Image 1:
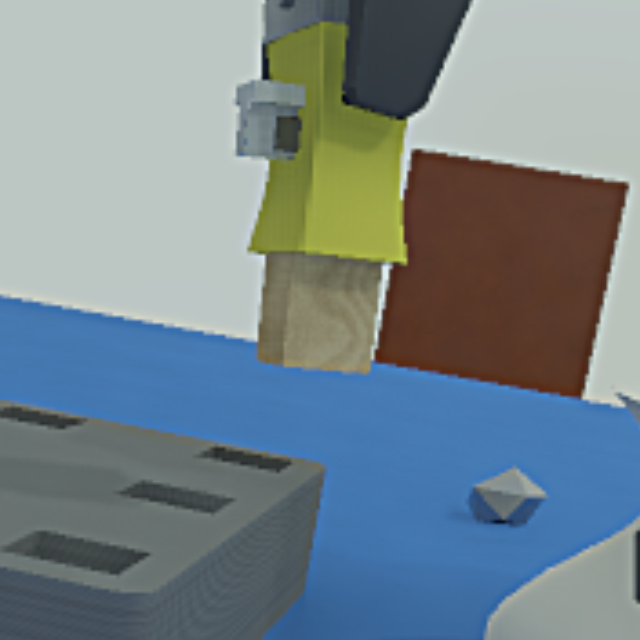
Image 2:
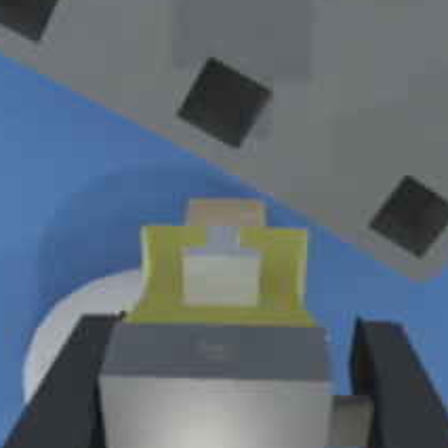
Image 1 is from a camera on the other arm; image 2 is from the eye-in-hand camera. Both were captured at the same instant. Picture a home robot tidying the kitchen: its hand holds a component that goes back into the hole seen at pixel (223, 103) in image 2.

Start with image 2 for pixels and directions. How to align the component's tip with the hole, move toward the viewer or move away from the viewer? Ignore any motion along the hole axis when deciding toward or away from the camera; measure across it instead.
toward
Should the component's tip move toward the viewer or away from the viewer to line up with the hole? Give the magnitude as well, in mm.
19.4 mm toward
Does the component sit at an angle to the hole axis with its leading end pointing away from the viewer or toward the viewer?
away
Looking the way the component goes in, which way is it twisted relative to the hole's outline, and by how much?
Counterclockwise, 28°
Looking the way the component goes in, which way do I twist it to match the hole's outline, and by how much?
Clockwise, 28°
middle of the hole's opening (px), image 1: (176, 496)
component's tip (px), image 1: (311, 367)
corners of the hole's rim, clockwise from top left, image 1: (114, 493), (142, 480), (236, 499), (213, 514)
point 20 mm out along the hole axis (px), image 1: (195, 378)
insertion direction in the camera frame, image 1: [-0.16, 0.95, 0.27]
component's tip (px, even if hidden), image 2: (226, 231)
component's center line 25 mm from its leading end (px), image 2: (223, 289)
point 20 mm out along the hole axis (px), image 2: (213, 131)
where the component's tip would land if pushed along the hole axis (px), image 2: (236, 187)
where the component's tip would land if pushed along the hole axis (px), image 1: (287, 505)
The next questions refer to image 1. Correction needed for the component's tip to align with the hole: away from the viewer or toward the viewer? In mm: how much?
9.4 mm toward
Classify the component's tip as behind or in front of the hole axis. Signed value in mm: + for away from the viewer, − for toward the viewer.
9.4
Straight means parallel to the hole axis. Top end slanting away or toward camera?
away
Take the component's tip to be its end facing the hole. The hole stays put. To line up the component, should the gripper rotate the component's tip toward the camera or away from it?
Rotate the tip 4° away from the camera.
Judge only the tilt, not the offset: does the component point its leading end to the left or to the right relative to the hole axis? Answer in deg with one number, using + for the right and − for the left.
4
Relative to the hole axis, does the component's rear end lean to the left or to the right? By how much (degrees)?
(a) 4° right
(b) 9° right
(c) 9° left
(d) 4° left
d
